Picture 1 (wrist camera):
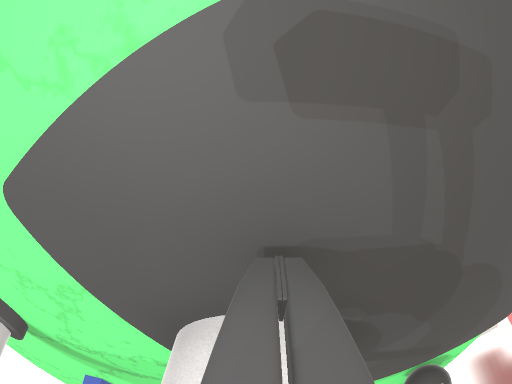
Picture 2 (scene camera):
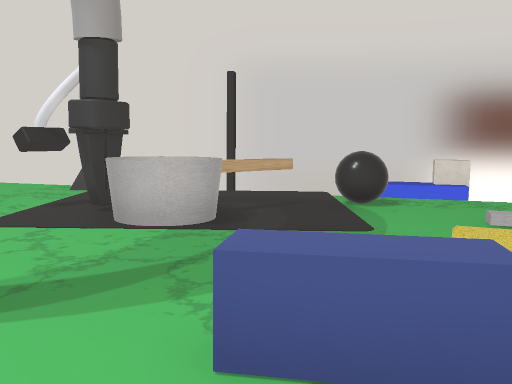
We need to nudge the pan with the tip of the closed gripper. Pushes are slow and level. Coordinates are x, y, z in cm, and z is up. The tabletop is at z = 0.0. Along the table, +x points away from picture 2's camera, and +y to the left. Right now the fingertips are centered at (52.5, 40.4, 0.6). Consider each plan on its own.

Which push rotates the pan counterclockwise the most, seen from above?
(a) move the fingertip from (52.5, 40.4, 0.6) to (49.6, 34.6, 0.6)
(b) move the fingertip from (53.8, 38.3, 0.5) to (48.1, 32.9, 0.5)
(b)
